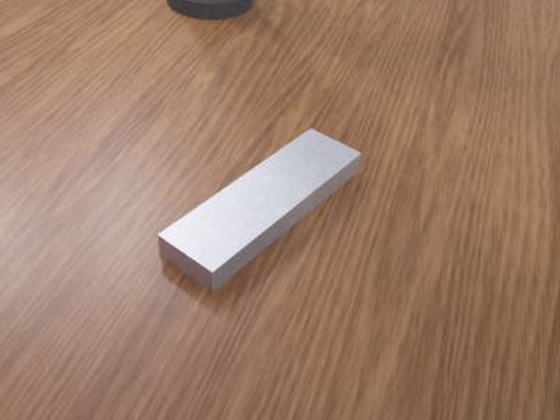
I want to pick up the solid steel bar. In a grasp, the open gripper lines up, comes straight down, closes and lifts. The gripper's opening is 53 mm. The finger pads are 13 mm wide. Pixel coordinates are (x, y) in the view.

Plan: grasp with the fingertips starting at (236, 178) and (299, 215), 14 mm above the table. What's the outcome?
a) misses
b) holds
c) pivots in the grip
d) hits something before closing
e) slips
b
